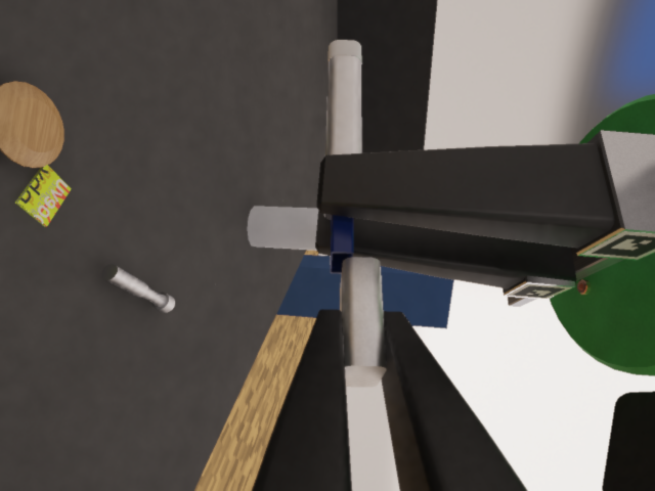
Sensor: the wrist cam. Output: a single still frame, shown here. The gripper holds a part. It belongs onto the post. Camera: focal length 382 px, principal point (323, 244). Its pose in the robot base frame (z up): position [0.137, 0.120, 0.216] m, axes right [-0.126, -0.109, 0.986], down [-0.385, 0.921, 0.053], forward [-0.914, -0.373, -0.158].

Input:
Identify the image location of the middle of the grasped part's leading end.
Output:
(358, 276)

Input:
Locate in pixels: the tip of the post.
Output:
(340, 263)

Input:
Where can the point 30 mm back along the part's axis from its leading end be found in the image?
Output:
(361, 376)

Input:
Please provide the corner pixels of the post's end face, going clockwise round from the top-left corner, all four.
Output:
(331, 251), (353, 252), (349, 274), (329, 273)

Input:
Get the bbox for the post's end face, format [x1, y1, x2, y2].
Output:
[329, 251, 353, 274]

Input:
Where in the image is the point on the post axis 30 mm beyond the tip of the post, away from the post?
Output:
(339, 369)

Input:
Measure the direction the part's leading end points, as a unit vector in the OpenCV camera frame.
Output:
[0.03, -0.85, 0.53]

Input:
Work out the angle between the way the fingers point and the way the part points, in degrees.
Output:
39 deg

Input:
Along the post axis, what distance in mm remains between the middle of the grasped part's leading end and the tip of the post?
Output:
2 mm

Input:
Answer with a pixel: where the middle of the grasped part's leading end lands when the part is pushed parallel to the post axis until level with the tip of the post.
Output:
(358, 269)

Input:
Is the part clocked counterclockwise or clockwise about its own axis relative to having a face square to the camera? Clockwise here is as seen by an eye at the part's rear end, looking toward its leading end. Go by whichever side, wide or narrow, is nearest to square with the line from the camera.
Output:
Clockwise

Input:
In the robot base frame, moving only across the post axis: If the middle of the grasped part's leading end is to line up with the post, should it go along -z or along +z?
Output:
-z

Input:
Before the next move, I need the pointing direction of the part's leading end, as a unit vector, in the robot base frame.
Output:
[-0.16, -0.98, -0.10]

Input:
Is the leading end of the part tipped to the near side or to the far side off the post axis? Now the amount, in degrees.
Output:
Far side, 9 deg

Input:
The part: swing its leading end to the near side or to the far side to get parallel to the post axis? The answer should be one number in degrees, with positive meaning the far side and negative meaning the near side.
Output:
-9

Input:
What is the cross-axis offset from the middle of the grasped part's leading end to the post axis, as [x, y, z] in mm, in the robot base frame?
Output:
[5.8, 0.4, -5.0]

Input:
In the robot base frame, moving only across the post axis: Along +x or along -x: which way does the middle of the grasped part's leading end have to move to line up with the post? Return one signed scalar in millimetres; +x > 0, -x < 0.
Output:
6

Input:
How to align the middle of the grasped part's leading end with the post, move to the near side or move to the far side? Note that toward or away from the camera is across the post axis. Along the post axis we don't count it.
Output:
Near side
